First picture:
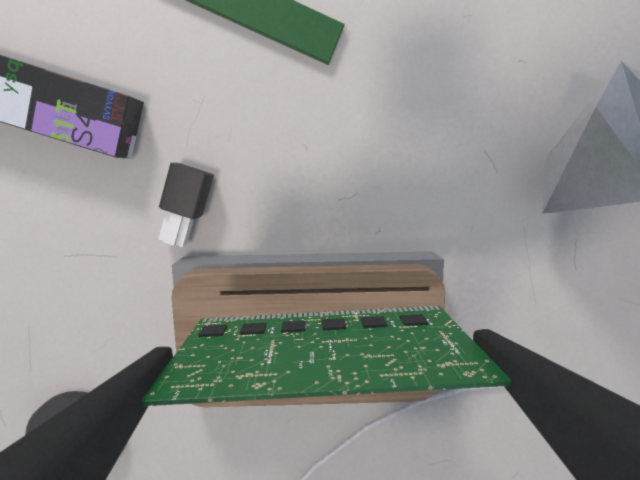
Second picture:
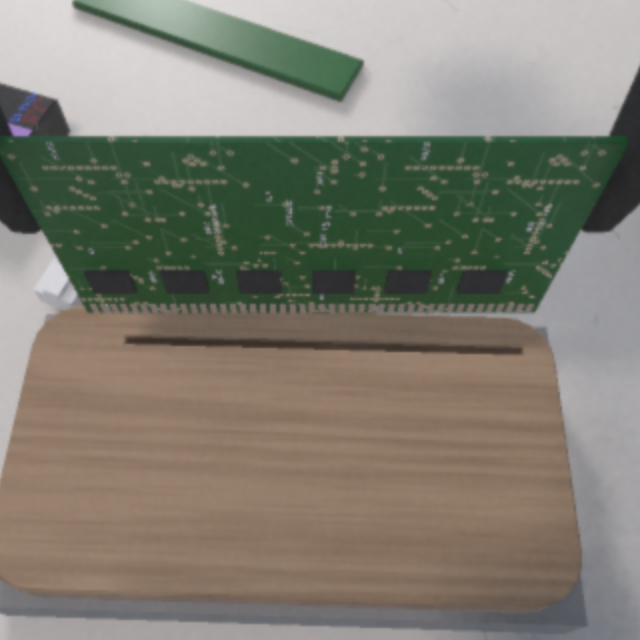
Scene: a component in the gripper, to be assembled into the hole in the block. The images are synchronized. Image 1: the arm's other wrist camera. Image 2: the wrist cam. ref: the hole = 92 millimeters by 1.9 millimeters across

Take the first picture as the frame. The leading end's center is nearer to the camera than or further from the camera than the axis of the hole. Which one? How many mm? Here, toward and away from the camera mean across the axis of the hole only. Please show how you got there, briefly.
The first picture: leading end at (320, 313), hole at (325, 291)
The second picture: leading end at (311, 309), hole at (323, 345)
Let g be the gap along the axis, d the offset away from the first picture's camera, and s the offset to the right in the first picture
s ≈ -2.9 mm
In the first picture it looks 8.2 mm out along the axis: 0.32 g + 0.95 d + 0.03 s = 8.2
In the second picture it looks 7.2 mm out along the axis: 0.43 g - 0.9 d + 0.09 s = 7.2
Solving: g = 20.9 mm, d = 1.7 mm
Answer: further, 1.7 mm

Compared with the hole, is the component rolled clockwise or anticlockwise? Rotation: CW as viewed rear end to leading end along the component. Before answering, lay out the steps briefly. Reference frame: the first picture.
Across its leading end, its midline runs from (207, 319) to (433, 307)
Matched to the hole, that would run from (207, 316) to (433, 311)
So it's rolled about 2° anticlockwise
Answer: anticlockwise

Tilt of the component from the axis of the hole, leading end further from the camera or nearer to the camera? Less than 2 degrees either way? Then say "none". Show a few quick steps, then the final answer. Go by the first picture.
If it were straight, the component would be seen about 22° from end-on
It's seen about 22° from end-on
Its rear end leans 22 - 22 = 0°
Answer: none
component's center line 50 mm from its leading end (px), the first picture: (326, 388)
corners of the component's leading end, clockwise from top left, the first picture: (207, 317), (433, 305), (433, 309), (207, 321)
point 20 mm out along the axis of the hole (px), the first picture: (327, 307)
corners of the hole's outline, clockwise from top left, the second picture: (134, 336), (514, 346), (515, 354), (133, 343)
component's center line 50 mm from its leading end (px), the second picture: (311, 150)
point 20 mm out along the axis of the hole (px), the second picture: (325, 303)
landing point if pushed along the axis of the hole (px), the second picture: (311, 352)
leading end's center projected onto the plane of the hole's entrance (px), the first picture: (319, 295)

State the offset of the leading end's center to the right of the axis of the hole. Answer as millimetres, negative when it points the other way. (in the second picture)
-2.8

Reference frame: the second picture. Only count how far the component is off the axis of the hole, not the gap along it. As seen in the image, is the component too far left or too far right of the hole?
Too far left
